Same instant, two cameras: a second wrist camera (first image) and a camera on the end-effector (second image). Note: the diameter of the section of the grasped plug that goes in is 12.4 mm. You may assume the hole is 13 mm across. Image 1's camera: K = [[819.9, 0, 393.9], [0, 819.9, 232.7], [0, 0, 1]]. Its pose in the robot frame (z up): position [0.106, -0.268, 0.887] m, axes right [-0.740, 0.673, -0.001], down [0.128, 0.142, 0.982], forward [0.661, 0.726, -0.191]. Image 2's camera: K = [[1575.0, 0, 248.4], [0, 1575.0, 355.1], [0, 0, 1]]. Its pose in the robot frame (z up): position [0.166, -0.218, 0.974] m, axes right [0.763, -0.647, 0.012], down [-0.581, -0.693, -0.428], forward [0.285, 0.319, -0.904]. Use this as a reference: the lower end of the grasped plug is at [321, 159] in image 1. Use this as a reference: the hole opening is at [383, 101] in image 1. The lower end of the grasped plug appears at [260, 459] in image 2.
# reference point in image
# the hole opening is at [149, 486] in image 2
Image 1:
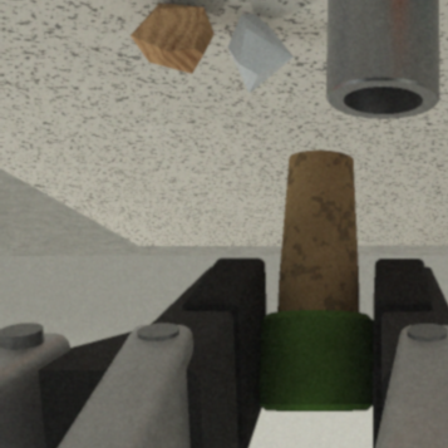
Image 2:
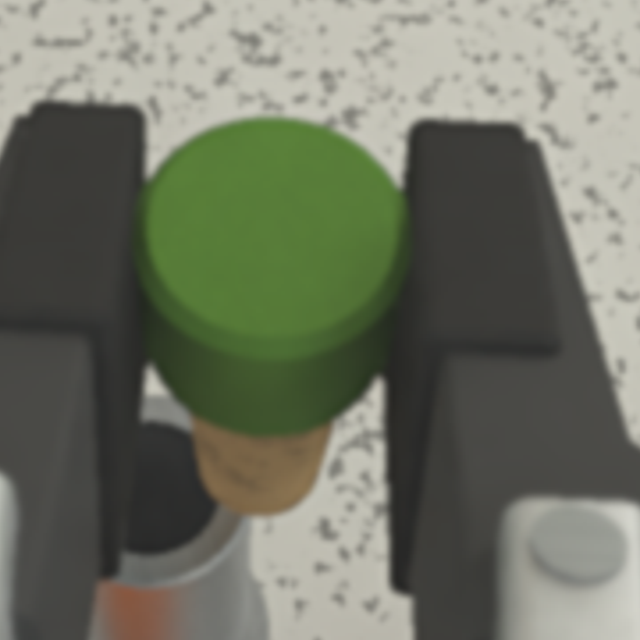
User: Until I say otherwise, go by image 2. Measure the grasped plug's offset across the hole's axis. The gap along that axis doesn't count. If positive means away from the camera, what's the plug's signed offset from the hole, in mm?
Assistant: -1.8 mm
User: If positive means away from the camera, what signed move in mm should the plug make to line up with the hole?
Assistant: +1.8 mm
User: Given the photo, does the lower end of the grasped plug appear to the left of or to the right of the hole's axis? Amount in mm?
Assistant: right, 9.7 mm
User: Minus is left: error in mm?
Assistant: 9.7 mm
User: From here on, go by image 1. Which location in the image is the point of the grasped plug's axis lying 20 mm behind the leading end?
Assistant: [319, 284]
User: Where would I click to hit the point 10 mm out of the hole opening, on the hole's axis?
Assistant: [382, 160]
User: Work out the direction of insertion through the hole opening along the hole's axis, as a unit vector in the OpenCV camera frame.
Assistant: [0.00, -0.98, 0.19]
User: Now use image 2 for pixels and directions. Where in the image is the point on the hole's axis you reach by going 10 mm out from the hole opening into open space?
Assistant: [144, 445]
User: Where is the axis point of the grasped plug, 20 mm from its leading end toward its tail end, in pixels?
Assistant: [265, 357]
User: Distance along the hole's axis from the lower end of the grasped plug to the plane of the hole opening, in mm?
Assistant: 10.2 mm
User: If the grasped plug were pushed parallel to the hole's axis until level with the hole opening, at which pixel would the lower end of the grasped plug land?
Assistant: [258, 501]
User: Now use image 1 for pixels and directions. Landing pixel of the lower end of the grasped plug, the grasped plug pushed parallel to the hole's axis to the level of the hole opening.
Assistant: [322, 98]
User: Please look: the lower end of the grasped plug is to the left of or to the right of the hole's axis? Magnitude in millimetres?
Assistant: left, 9.8 mm
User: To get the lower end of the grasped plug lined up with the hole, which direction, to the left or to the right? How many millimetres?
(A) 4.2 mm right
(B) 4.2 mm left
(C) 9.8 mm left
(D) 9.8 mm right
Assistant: D
